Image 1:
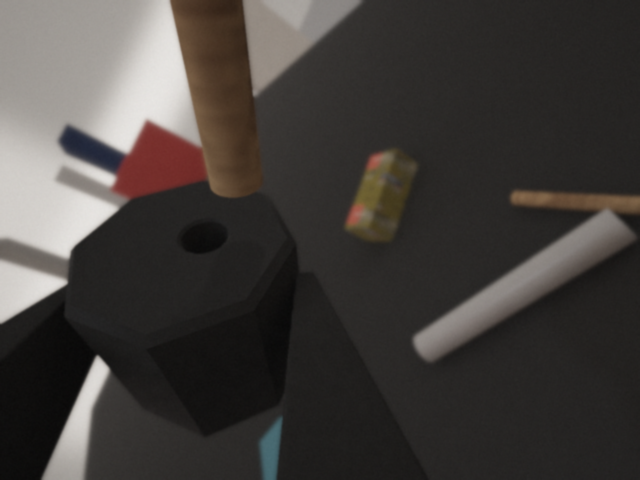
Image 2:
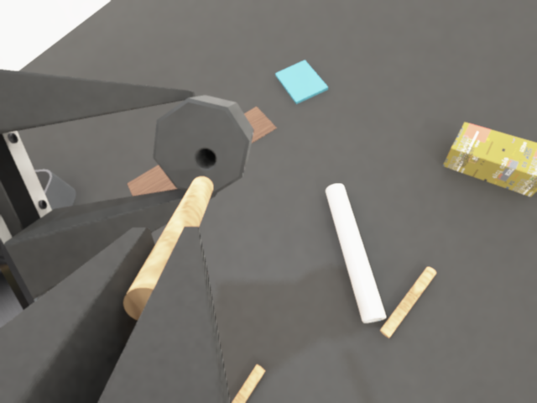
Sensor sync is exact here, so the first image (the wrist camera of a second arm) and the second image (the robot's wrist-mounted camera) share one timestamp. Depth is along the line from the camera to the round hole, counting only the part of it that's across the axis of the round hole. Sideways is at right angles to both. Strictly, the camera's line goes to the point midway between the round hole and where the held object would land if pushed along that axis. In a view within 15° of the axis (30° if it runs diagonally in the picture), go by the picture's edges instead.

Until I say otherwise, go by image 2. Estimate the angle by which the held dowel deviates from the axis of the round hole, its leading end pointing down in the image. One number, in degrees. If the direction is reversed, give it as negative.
-2
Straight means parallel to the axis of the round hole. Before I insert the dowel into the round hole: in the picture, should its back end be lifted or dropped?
Lifted
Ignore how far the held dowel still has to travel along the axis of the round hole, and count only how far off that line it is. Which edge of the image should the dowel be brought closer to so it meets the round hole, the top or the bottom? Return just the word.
top
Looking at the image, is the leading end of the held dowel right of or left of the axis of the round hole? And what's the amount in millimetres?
0.6 mm right
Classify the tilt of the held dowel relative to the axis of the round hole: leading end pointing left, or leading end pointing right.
Left
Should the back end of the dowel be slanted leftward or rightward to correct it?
It should be slanted leftward.
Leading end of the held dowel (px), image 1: (236,182)
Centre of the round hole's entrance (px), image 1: (204,235)
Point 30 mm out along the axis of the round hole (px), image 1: (144,57)
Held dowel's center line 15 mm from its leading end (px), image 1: (220,83)
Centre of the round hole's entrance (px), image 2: (205,159)
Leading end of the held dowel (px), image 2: (202,186)
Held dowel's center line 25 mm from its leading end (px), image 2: (189,213)
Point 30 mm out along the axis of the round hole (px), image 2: (186,179)
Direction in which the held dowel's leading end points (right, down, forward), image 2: [-0.03, -0.37, 0.93]
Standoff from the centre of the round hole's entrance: 11.5 mm
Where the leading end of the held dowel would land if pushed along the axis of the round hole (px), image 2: (208,178)
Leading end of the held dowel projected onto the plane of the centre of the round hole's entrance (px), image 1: (249,236)
